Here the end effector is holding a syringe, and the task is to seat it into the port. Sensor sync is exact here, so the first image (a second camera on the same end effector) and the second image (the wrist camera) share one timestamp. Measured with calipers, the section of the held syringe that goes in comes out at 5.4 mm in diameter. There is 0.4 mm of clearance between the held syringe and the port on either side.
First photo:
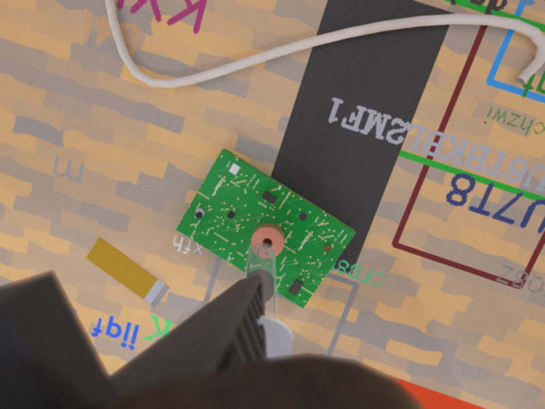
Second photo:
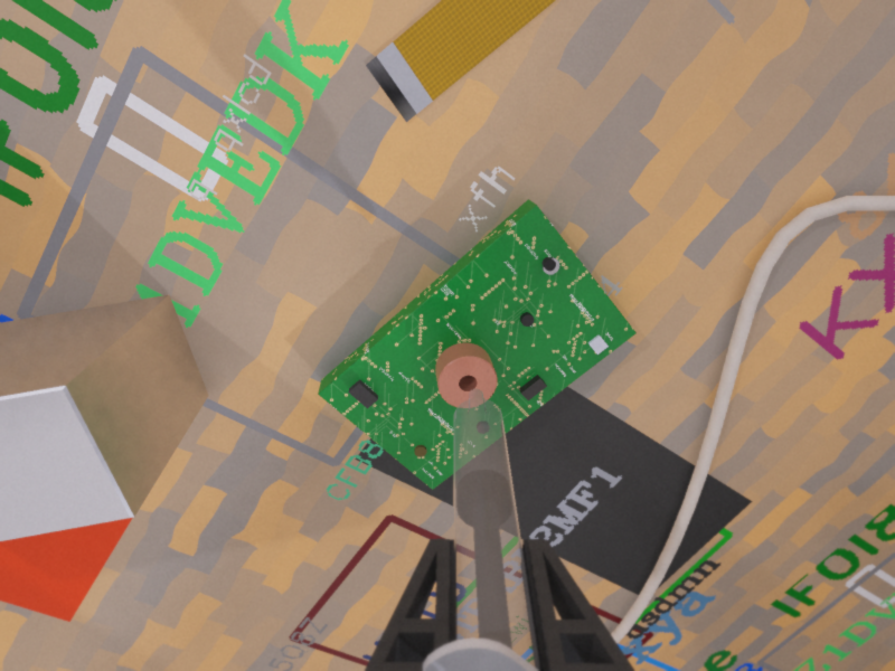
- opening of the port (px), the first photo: [267, 243]
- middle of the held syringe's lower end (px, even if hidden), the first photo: [262, 246]
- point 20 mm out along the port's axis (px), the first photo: [263, 253]
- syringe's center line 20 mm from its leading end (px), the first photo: [261, 261]
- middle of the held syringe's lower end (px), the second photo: [476, 394]
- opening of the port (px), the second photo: [467, 383]
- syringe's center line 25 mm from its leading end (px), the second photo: [480, 445]
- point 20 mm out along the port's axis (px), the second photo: [477, 416]
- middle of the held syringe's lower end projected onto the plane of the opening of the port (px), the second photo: [471, 379]
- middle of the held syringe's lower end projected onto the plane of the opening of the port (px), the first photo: [264, 241]
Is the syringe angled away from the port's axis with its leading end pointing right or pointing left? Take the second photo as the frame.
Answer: right
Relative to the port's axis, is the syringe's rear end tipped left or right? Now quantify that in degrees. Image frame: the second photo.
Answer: 7° left
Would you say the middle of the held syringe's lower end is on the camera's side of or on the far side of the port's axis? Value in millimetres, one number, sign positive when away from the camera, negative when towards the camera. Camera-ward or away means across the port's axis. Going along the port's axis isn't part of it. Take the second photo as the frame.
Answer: -1
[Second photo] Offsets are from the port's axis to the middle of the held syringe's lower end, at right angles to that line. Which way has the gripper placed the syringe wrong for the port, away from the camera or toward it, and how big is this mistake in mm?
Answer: Toward the camera, 1 mm.
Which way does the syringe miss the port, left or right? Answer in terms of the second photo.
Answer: right
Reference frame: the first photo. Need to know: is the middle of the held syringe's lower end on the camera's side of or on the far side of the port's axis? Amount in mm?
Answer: 0 mm
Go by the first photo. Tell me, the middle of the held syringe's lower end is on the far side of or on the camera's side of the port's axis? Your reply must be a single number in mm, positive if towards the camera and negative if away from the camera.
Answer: 0
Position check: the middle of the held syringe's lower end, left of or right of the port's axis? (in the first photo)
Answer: left
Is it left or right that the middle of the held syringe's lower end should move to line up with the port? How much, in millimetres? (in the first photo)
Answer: 2 mm right
